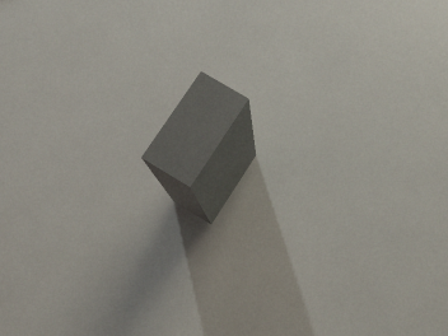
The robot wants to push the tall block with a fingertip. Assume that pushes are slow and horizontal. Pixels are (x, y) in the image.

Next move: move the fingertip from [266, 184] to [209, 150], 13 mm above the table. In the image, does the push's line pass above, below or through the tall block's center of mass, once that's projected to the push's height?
Above it

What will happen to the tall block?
It slides, and turns counterclockwise by about 60° (seen from above).
